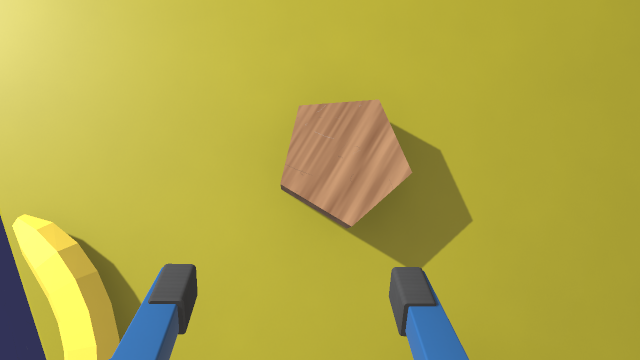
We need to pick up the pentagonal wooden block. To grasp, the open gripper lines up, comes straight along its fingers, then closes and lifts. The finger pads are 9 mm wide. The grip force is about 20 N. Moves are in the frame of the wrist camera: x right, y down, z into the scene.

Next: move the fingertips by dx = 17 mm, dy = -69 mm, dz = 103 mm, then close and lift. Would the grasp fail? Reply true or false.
false
